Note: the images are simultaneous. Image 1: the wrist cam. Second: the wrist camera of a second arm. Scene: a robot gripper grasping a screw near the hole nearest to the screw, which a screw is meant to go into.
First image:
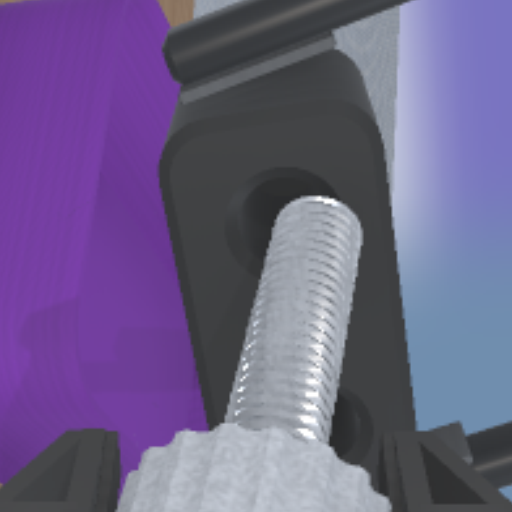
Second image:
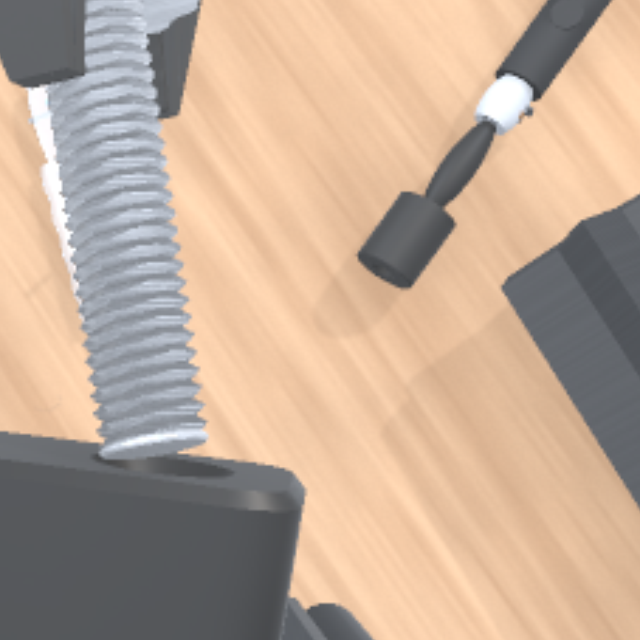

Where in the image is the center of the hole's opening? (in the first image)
(285, 226)

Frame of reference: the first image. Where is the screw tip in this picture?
(318, 230)

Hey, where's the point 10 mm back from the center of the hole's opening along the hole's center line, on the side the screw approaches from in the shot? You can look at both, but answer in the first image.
(285, 251)

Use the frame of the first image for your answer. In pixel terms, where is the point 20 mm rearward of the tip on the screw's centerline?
(297, 331)

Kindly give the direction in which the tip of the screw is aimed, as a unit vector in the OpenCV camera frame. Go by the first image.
[0.17, -0.71, 0.68]

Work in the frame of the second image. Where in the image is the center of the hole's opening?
(162, 465)

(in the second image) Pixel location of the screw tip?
(154, 449)

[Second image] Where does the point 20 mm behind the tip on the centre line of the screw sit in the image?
(127, 268)

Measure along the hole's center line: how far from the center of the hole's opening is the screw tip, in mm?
2.1 mm

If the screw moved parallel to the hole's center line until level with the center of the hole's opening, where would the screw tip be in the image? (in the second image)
(152, 468)

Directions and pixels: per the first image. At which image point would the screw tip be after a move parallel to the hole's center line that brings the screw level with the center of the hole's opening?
(317, 225)

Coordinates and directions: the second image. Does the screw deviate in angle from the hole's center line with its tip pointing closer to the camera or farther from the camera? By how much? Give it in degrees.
14° closer

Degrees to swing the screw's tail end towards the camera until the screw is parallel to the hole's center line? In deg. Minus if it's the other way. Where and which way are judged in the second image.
+14

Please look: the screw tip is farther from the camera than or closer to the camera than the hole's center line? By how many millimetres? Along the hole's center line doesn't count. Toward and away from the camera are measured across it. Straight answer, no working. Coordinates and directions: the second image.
4.2 mm closer

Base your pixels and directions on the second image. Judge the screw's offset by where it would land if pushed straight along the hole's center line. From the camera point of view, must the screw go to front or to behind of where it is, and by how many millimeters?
To behind, 4.2 mm

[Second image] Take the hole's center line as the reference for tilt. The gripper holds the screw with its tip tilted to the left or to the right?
The tip is tilted to the right.

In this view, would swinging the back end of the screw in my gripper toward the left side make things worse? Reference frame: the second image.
Yes

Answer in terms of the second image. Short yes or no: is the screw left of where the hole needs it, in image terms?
Yes
